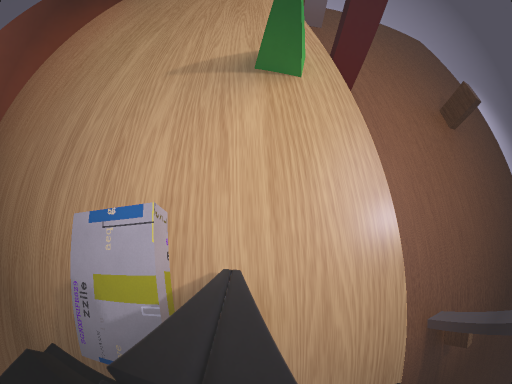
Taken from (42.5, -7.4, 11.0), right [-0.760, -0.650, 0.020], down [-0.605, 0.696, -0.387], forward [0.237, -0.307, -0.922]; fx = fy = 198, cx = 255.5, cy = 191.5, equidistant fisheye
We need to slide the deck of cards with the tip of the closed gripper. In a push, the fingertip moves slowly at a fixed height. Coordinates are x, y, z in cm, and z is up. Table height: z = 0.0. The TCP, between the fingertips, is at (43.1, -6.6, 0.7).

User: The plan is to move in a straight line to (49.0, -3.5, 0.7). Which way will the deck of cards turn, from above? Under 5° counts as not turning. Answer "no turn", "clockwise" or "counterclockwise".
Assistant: counterclockwise

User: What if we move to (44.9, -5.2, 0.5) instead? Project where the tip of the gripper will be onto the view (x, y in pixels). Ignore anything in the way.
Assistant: (191, 269)
